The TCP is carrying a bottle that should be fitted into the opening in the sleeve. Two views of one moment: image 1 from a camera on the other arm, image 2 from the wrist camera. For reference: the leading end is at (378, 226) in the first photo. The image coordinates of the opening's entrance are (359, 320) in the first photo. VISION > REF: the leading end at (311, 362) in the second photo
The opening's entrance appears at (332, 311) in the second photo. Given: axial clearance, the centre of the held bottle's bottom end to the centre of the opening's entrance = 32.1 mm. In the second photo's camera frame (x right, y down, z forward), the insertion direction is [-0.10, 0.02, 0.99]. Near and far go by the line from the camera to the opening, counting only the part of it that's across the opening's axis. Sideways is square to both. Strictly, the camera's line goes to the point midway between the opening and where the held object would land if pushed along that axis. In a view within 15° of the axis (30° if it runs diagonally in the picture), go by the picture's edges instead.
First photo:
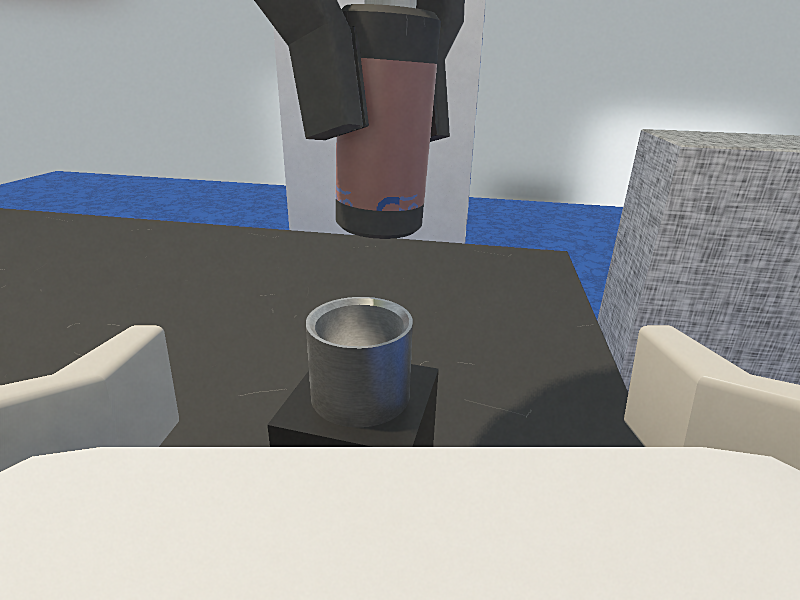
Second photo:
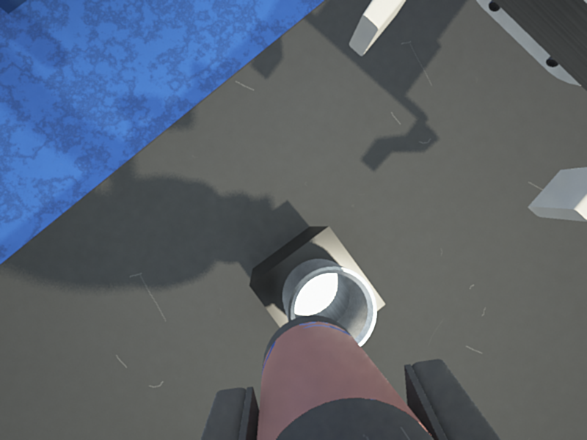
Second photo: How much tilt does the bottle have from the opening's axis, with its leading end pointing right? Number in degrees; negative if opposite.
1
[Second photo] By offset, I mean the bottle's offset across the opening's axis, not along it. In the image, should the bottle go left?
No
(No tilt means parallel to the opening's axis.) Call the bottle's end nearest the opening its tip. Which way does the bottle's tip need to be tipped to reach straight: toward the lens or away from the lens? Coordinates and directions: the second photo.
Toward the lens, by 2°.
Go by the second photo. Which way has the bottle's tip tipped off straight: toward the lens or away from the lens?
Away from the lens, by 2°.
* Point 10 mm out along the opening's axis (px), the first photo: (359, 296)
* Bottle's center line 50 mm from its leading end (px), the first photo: (386, 82)
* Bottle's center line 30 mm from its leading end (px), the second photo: (326, 410)
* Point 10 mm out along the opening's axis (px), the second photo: (338, 318)
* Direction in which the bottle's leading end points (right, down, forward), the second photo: [-0.07, 0.05, 1.00]
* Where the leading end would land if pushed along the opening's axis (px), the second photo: (299, 331)
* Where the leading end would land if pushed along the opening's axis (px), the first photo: (378, 302)
